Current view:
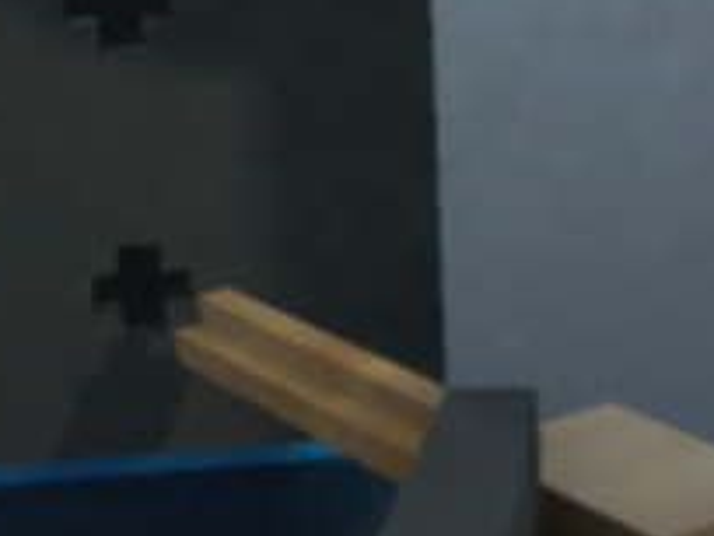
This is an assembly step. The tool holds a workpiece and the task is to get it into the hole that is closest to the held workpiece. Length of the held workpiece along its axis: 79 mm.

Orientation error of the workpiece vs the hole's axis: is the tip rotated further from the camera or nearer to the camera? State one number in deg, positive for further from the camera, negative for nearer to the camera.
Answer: 2

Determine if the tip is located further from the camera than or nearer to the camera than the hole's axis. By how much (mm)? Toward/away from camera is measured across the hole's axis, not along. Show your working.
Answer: Tip at (218, 334), hole at (141, 292)
Gap along the axis ≈ 12.6 mm
Pushed straight in, it lands at (213, 296)
Its miss has a component of 8.5 px further from the camera
Scale that way ≈ 10.54 px/mm
Offset = 8.5 / 10.54 = 0.8 mm
Answer: Further, 0.8 mm

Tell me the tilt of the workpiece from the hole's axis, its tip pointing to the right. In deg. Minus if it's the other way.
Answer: -20
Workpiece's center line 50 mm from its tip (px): (505, 479)
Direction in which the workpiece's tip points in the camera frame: [-0.61, -0.22, 0.76]
